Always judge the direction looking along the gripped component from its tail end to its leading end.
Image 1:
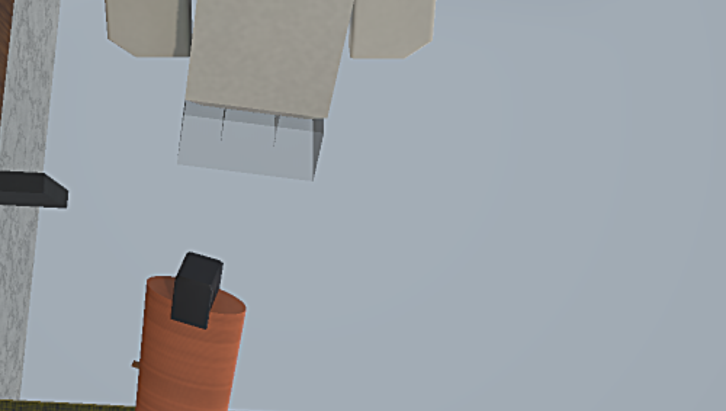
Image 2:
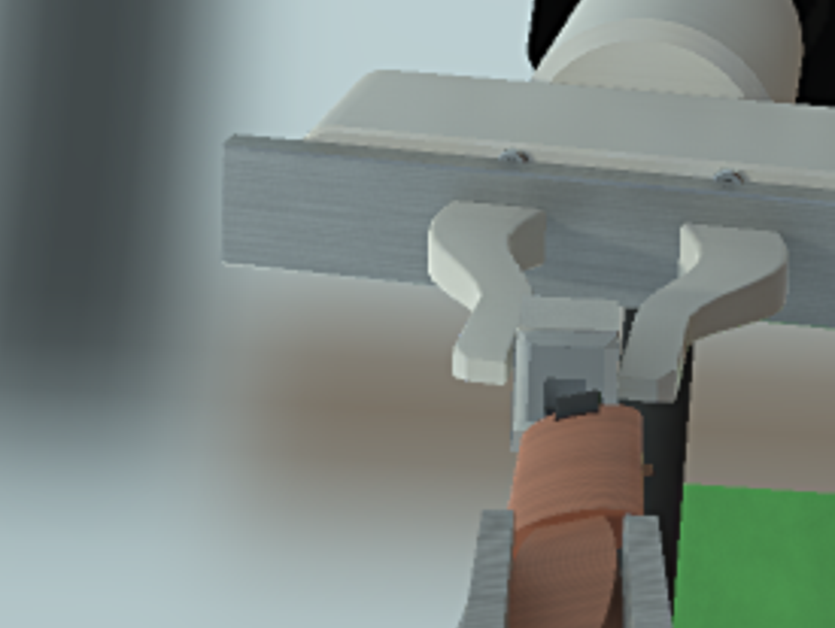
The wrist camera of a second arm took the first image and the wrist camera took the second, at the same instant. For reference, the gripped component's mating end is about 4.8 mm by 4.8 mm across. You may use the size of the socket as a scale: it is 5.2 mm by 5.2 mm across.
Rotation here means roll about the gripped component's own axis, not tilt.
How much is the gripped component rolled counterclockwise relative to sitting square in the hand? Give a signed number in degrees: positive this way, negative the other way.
13
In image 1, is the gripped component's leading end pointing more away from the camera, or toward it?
Toward
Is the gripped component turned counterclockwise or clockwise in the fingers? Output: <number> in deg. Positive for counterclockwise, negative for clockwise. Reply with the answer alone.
13
